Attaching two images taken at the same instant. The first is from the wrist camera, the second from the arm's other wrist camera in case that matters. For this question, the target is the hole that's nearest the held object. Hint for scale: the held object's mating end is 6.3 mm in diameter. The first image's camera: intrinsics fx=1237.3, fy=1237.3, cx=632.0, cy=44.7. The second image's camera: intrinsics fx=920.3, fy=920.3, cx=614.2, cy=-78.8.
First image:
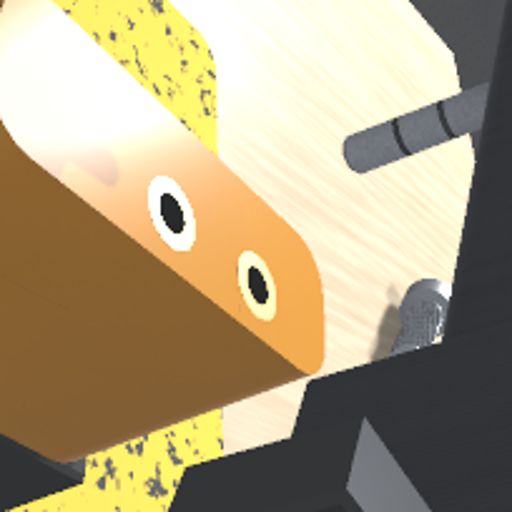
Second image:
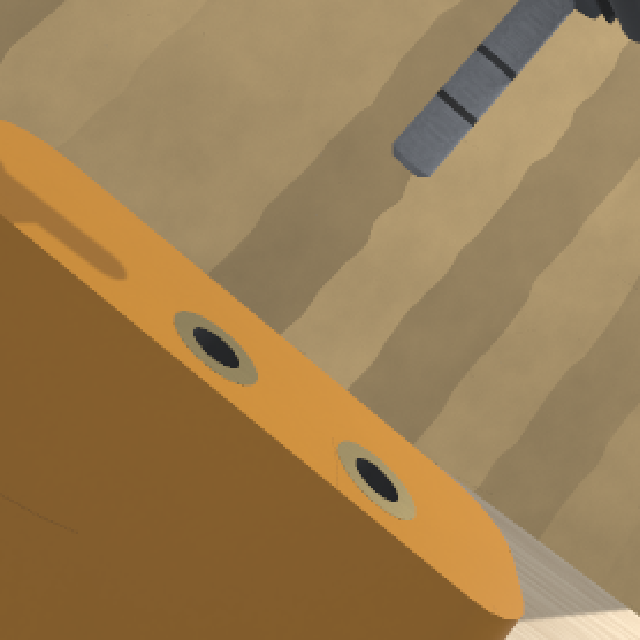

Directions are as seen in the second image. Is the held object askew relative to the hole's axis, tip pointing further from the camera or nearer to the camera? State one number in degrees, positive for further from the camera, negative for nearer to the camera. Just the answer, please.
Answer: 0
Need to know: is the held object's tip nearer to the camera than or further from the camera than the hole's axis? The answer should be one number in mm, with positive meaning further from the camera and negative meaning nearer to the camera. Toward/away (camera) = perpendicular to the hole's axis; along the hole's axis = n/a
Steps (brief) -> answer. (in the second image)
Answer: The second image: tip at x=405, y=166, hole at x=216, y=347
The first image: tip at x=348, y=157, hole at x=172, y=213
Let g be the gap along the axis, d the offset away from the second image's camera, and s the offset to the right in the second image
s ≈ 2.7 mm
In the second image it looks 27.8 mm out along the axis: 0.95 g + 0.3 d = 27.8
In the first image it looks 1.6 mm across the axis (down is positive): -0.69 d + 0.73 s = 1.6
Solving: g = 29.1 mm, d = 0.5 mm
=> +0.5
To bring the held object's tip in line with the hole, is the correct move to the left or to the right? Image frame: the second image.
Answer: Left
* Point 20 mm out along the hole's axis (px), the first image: x=287, y=169
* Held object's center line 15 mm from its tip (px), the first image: x=436, y=123
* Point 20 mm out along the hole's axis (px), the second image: x=337, y=210
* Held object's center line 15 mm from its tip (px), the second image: x=485, y=74
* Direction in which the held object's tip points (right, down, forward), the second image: [-0.64, 0.73, -0.26]
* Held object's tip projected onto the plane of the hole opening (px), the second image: x=234, y=361
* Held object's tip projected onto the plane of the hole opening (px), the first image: x=182, y=220
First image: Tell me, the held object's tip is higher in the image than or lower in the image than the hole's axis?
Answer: Lower
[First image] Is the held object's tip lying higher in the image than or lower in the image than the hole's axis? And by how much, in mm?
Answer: Lower, 1.6 mm
